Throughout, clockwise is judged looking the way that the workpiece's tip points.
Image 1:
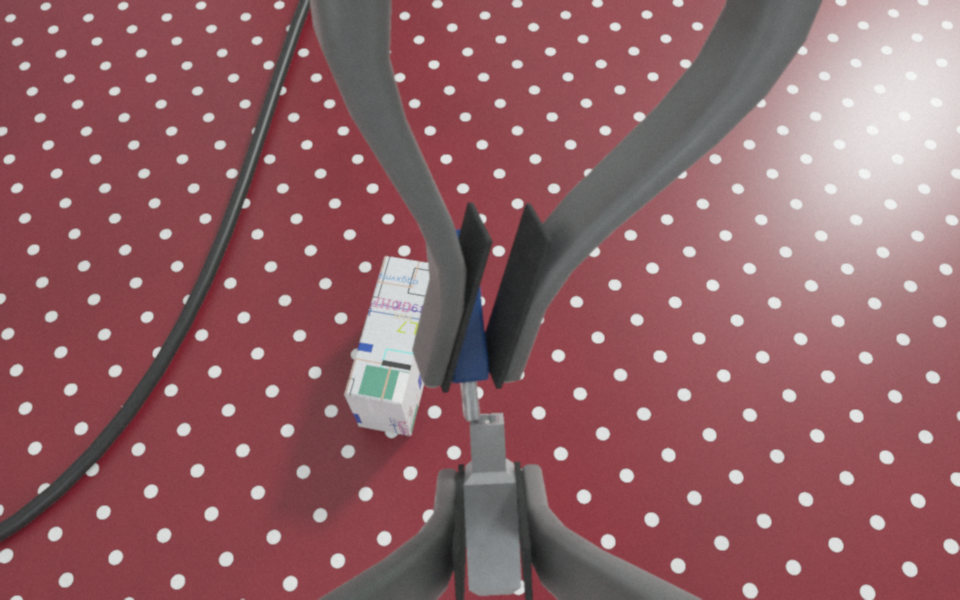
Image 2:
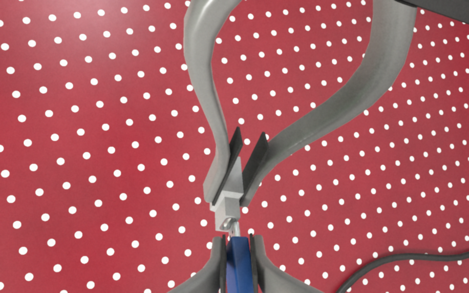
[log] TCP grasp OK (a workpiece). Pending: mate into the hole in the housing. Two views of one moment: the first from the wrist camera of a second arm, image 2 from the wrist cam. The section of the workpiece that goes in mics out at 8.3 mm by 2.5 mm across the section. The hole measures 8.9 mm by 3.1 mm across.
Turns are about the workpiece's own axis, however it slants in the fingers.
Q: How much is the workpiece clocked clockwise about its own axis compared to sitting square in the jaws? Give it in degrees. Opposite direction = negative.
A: 17
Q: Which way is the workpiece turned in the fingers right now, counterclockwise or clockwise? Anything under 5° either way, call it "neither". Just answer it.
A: Clockwise
